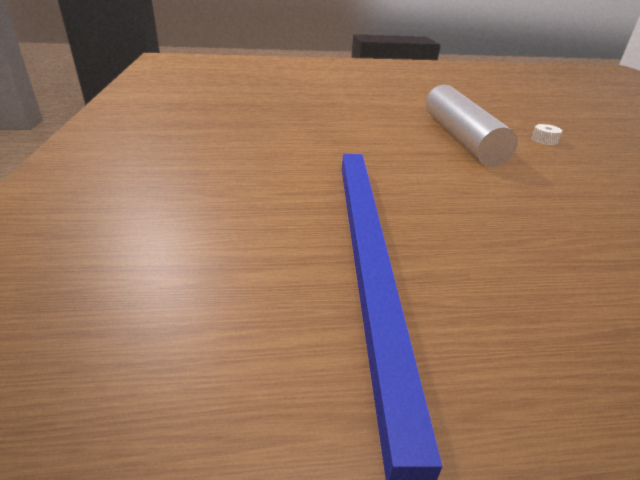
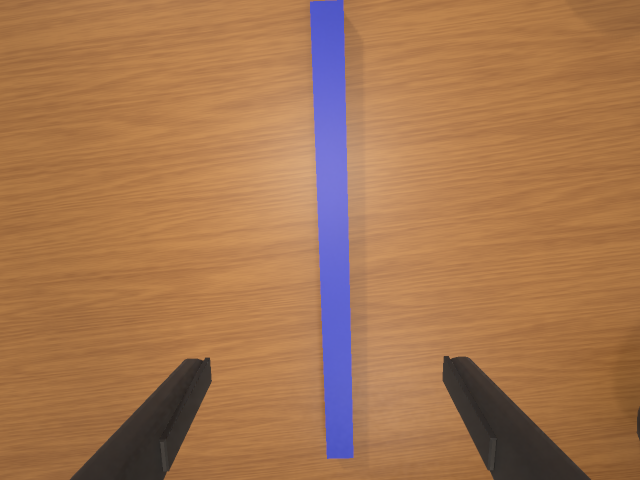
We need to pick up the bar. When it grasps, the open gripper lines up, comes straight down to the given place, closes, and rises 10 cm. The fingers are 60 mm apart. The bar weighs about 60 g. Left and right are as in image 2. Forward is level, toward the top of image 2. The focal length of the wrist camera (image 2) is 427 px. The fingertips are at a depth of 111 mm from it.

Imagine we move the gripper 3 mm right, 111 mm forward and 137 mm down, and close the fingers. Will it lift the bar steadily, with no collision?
Yes.

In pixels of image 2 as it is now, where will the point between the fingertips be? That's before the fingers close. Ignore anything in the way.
(331, 37)

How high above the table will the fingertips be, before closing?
10 mm

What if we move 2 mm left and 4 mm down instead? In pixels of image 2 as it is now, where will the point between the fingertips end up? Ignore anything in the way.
(319, 361)
